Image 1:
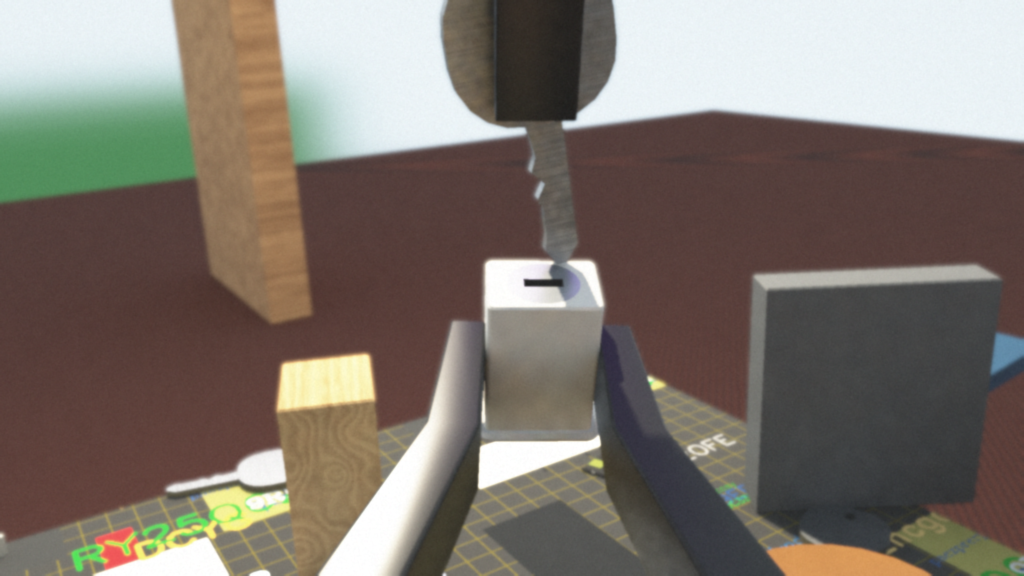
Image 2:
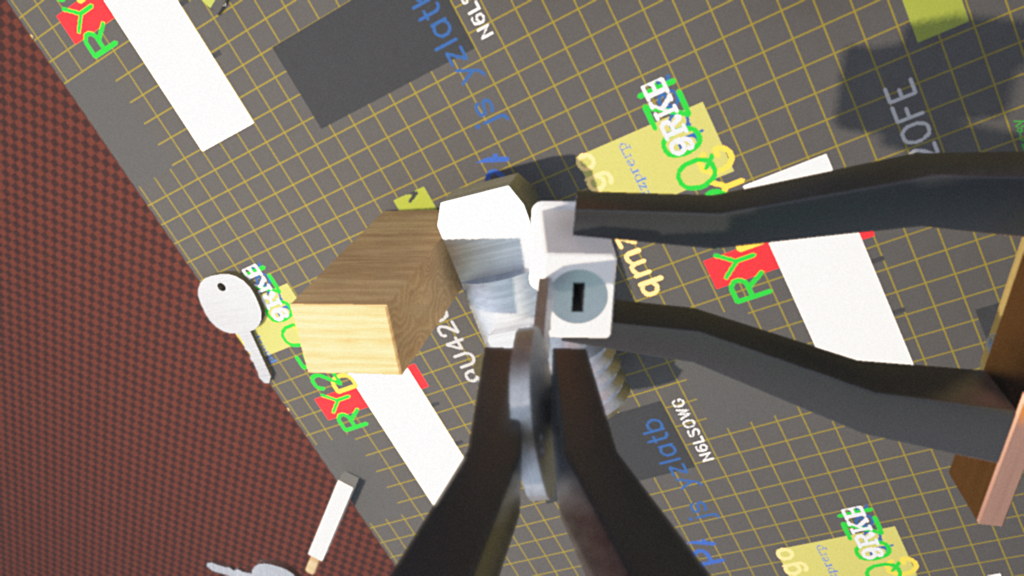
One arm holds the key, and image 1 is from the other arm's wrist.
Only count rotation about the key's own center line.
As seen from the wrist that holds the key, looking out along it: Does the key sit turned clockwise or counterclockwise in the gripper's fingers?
counterclockwise
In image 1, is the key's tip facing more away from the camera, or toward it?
away
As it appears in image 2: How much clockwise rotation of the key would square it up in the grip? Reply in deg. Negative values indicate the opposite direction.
11.8
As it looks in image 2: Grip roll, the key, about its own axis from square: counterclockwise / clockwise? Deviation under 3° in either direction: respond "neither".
counterclockwise
